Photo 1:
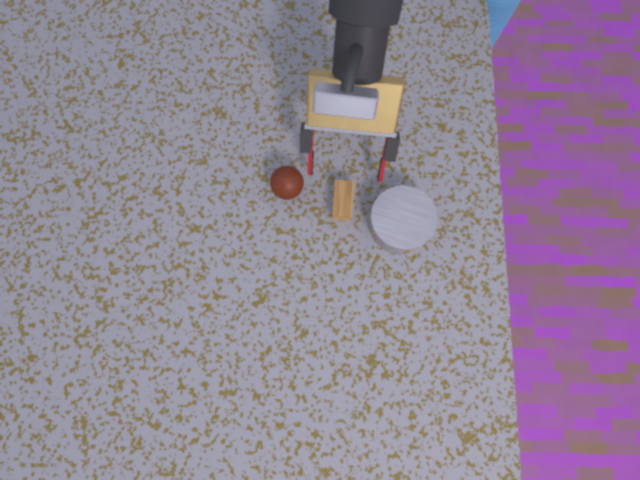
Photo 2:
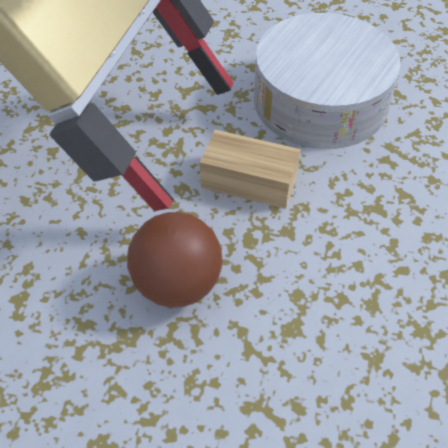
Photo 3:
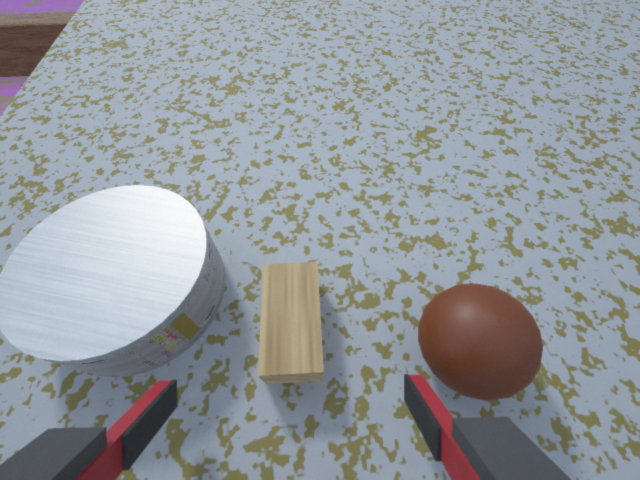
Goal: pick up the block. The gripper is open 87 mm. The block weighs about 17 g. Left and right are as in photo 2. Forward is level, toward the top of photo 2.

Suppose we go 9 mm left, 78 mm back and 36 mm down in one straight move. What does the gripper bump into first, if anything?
The ball
